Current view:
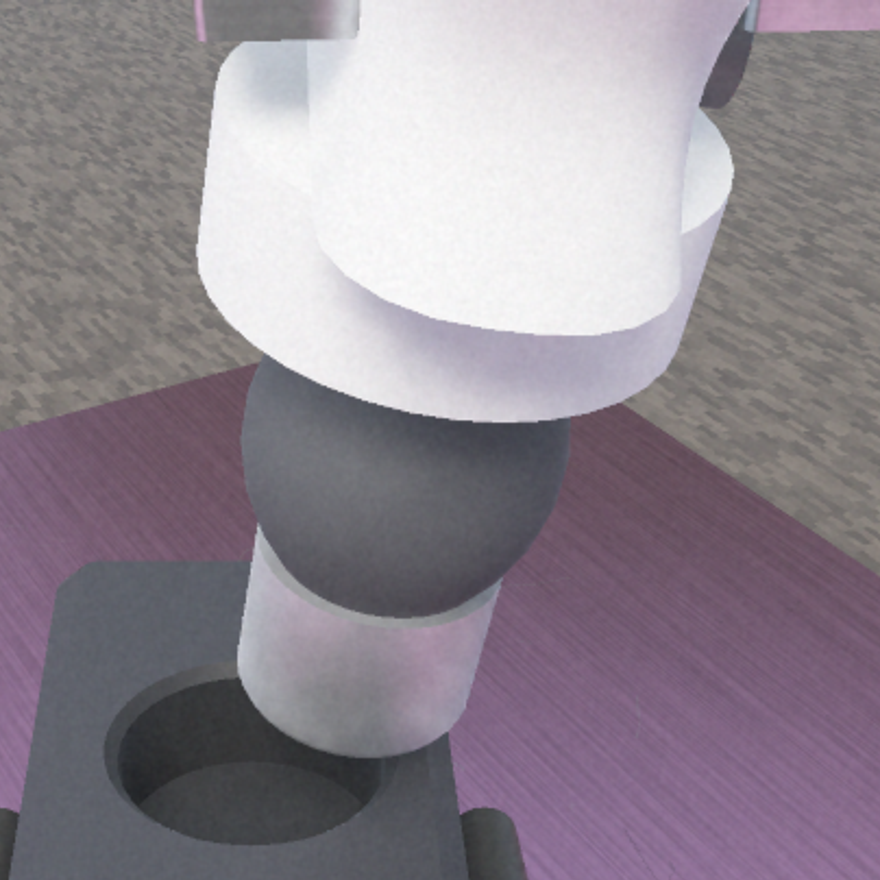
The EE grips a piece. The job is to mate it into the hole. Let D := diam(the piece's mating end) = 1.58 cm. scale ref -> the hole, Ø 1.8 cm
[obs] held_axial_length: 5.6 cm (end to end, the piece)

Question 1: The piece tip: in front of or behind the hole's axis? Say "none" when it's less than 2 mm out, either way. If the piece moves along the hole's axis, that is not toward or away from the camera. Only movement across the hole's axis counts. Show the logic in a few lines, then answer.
Tip at (351, 677), hole at (251, 746)
Gap along the axis ≈ 3.3 mm
Pushed straight in, it lands at (350, 715)
Its miss has a component of 32.9 px away from the viewer
Scale that way ≈ 9.16 px/mm
Offset = 32.9 / 9.16 = 3.6 mm
So: behind
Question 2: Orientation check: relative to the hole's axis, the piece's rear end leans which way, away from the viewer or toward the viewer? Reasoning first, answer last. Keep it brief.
If it were straight, the piece would be seen about 54° from end-on
It's seen about 47° from end-on
Its rear end leans 54 - 47 = 7° toward the viewer, so its tip points away from the viewer
So: toward
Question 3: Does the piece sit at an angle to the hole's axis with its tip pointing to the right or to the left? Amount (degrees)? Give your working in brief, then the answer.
Tip at (351, 677)
30 mm back along its center line: (436, 291)
If it were straight, that would be at (368, 257)
The difference has a component of 67.0 px to the right
At about 17.66 px/mm, that's 67.0 / 17.66 = 3.8 mm
Its rear end leans asin(3.8 / 30) = 7° that way, so its tip points to the left
So: left, 7°
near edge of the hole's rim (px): (246, 836)
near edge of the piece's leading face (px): (351, 756)
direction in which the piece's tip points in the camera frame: [-0.12, 0.73, 0.67]
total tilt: 10°
